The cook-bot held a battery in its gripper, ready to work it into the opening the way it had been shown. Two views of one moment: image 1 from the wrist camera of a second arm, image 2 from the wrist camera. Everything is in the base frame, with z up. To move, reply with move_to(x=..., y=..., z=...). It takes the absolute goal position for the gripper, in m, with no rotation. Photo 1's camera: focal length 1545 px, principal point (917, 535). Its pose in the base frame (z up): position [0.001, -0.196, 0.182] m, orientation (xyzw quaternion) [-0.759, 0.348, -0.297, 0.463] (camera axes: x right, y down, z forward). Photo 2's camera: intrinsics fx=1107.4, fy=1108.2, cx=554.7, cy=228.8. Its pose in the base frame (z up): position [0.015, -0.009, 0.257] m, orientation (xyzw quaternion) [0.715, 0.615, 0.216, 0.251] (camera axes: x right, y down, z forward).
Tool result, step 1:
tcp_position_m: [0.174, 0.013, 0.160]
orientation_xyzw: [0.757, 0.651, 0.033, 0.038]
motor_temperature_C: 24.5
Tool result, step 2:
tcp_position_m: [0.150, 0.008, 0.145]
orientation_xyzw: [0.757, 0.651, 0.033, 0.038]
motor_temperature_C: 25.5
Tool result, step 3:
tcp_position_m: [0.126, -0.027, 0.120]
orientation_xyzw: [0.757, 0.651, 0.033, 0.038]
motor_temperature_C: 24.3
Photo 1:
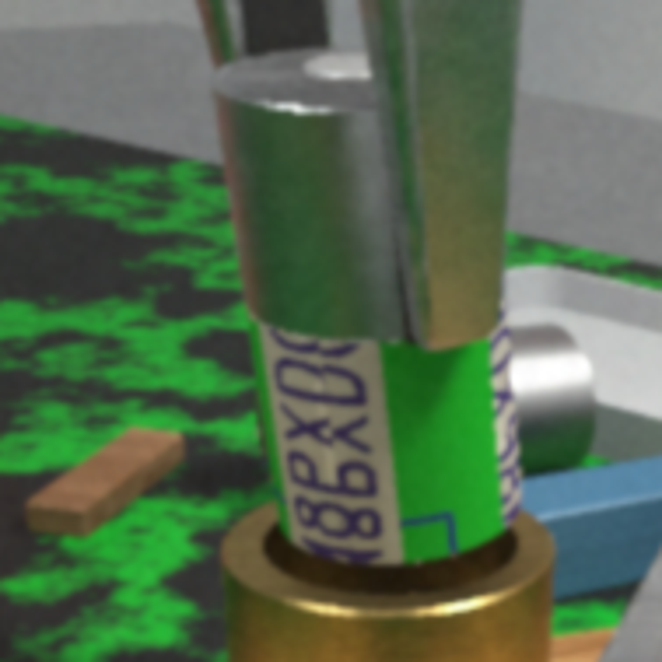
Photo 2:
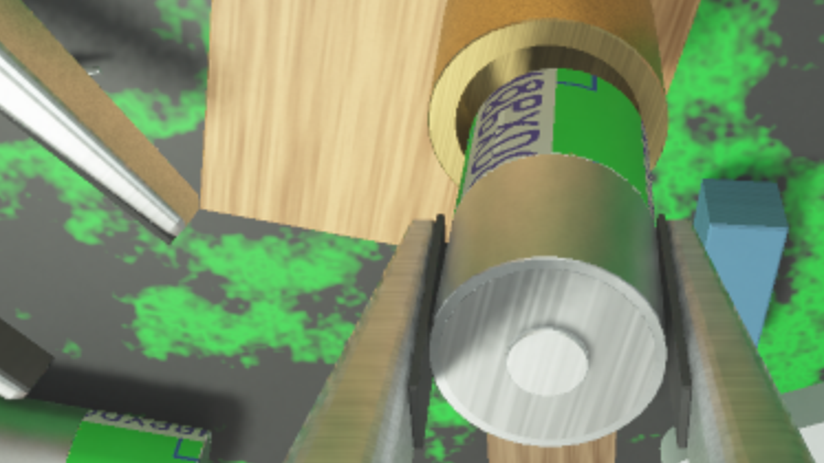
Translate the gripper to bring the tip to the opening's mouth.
move_to(x=0.123, y=-0.028, z=0.116)
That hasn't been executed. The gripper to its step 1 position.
move_to(x=0.174, y=0.013, z=0.160)
